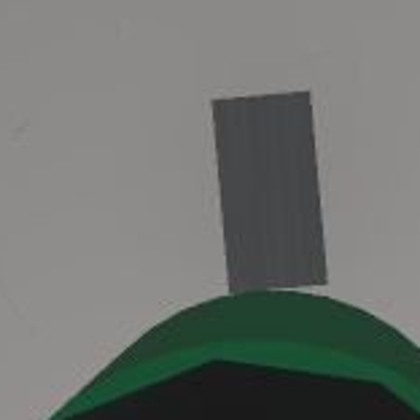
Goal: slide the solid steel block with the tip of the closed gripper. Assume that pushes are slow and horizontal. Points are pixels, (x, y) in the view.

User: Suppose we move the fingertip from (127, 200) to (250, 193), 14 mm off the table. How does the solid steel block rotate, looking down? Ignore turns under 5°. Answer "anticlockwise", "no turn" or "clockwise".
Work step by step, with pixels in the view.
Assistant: In the view, it goes mostly right.
The center of mass is at (272, 191).
The push's line passes through the center of mass.
Pushing right, through the center of mass, slides it with almost no turn.
Answer: no turn
